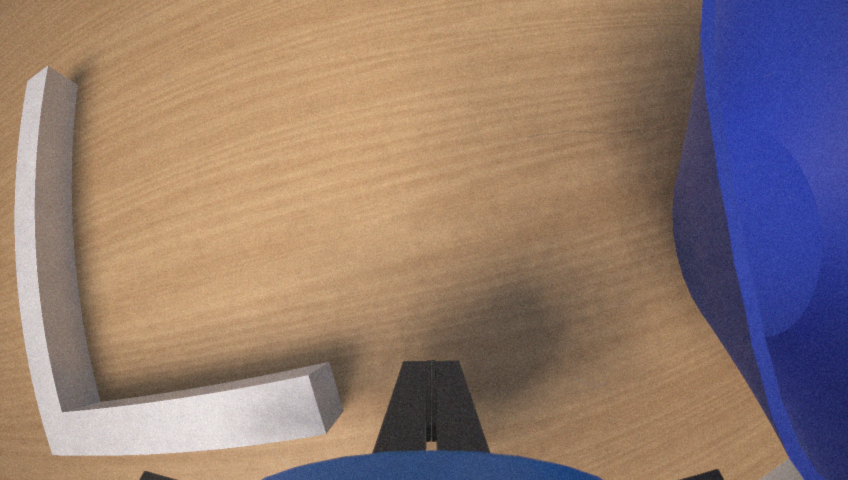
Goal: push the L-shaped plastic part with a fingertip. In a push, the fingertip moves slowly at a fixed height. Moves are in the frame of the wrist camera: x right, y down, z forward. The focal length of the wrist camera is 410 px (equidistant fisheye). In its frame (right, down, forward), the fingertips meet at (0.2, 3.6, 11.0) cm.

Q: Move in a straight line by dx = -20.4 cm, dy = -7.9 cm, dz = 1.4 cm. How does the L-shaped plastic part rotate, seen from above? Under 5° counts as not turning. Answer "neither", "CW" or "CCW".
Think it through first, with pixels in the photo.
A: The push goes from (431, 367) to (11, 151).
In the photo, it goes mostly left.
The center of mass is at (84, 306).
The push's line passes above the center of mass.
Pushing left, above the center of mass, turns it counterclockwise.
Answer: CCW
